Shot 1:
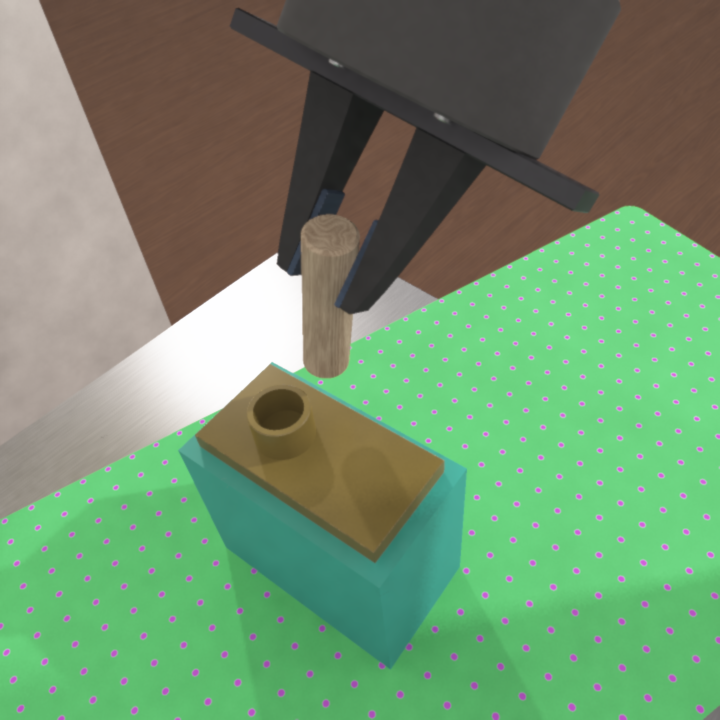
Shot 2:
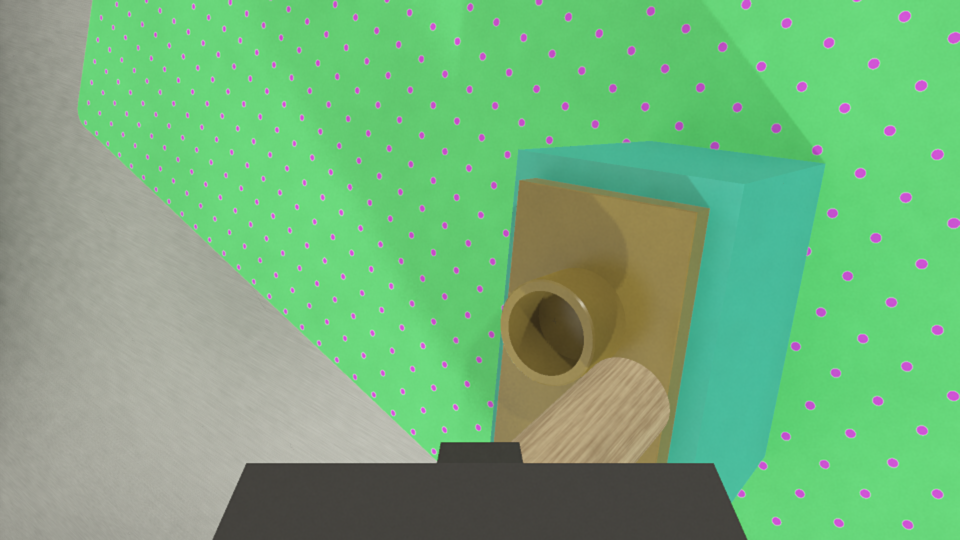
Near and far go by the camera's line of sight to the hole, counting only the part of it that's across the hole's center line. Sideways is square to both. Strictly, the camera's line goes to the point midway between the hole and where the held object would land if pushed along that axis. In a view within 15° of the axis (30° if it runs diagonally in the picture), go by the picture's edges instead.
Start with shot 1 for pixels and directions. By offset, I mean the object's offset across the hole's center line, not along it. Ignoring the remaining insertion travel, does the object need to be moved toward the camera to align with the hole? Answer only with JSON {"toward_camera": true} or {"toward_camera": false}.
{"toward_camera": true}
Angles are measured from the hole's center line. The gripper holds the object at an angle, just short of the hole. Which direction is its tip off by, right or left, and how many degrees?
Left, 6.3 degrees
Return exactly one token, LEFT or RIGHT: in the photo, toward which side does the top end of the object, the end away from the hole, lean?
RIGHT
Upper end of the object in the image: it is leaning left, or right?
right
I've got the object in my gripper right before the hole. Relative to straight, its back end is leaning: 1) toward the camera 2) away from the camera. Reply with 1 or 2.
1
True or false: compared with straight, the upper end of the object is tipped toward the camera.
True
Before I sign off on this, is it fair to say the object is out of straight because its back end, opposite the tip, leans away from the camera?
No
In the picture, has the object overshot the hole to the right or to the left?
It has overshot to the right.
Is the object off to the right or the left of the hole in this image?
The right
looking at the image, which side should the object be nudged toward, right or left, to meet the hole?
left
